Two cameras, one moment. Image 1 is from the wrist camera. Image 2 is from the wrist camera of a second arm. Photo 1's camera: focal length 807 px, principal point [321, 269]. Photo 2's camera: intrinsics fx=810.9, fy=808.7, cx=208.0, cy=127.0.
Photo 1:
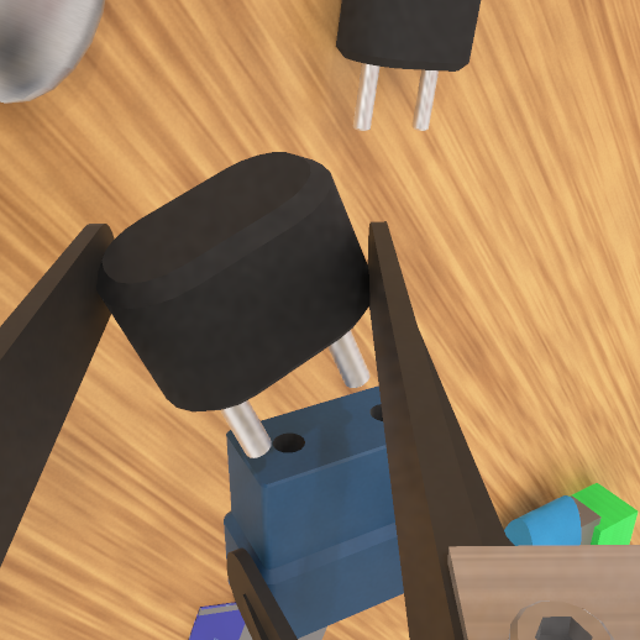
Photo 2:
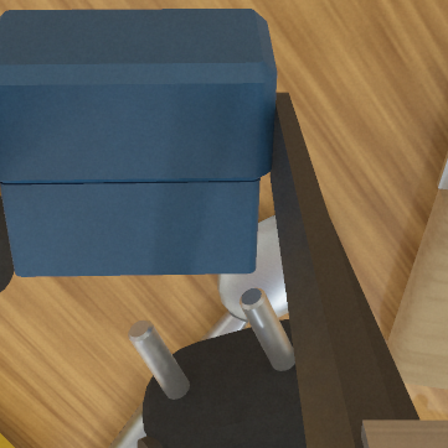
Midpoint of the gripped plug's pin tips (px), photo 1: [309, 413]
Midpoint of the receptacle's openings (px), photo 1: [338, 427]
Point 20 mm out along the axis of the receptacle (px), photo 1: [338, 326]
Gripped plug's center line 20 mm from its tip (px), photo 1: [261, 320]
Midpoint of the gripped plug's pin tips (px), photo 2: [194, 312]
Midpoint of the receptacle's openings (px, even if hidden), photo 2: [138, 239]
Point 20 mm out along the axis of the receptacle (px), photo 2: [143, 329]
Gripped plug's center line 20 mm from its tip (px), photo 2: [238, 389]
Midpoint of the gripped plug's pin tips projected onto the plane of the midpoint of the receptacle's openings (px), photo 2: [194, 267]
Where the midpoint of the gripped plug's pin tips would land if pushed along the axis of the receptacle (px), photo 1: [310, 463]

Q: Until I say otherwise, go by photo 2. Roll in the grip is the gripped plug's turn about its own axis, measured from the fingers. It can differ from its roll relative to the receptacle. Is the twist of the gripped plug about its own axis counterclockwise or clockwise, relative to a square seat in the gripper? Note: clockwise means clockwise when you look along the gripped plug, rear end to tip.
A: Counterclockwise

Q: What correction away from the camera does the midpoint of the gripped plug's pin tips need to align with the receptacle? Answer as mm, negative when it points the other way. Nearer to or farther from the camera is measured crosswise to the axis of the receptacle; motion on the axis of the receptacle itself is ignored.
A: 6.8

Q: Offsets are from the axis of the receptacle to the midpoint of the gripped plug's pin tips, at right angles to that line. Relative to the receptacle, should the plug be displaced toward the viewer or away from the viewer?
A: Away from the viewer

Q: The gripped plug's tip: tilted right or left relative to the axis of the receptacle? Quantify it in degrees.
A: 22 deg left

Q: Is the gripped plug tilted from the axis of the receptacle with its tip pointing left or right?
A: Left

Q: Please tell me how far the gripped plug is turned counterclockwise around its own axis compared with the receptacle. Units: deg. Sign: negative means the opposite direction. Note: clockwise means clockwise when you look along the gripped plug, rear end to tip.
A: 1

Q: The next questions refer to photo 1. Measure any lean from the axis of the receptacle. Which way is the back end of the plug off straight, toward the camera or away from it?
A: Toward the camera, by 10°.

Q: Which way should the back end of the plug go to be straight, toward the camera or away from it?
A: Away from the camera, by 10°.
